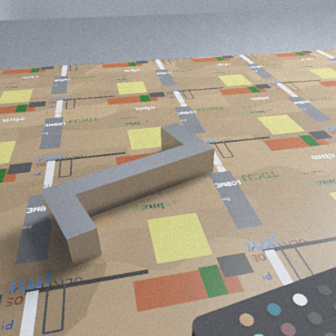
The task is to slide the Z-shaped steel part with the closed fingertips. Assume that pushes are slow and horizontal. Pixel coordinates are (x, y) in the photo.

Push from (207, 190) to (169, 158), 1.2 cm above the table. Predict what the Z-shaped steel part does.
It slides, and turns counterclockwise by about 20° (seen from above).
